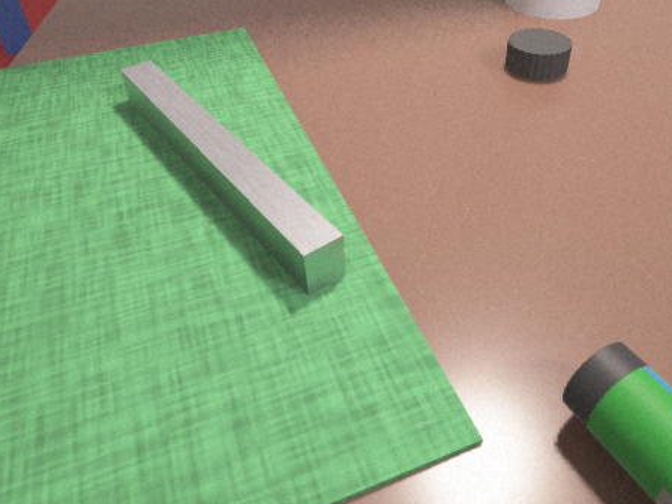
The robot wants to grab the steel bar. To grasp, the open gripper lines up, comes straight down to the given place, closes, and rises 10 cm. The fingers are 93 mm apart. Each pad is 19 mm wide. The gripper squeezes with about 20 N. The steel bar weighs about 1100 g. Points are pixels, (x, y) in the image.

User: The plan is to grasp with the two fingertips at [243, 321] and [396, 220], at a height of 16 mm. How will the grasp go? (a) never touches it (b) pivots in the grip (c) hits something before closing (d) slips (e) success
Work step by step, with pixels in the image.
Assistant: Way in: clear.
The fingers overlap it by 11 mm from their tips.
Width at the pads: 22 mm
Once gripped, the pads press on it head-on.
Weight: about 1100 g
Center of mass: [213, 155], 117 mm horizontally from the middle of where it's gripped
That's more twist than the pads can resist.
Answer: b
